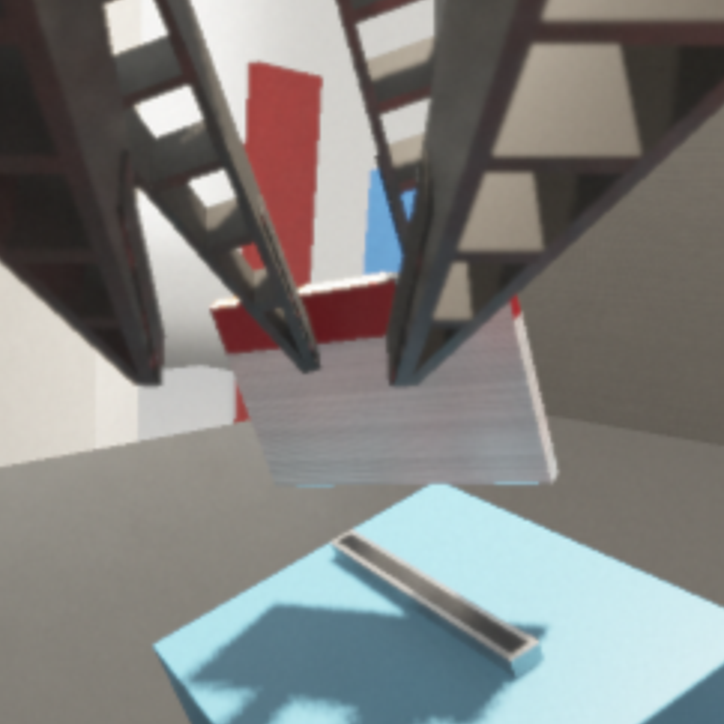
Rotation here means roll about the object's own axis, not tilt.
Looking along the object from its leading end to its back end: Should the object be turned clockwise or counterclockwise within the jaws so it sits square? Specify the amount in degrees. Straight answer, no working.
29 degrees clockwise

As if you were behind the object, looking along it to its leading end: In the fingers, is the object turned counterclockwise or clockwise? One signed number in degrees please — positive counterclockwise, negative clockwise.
-29
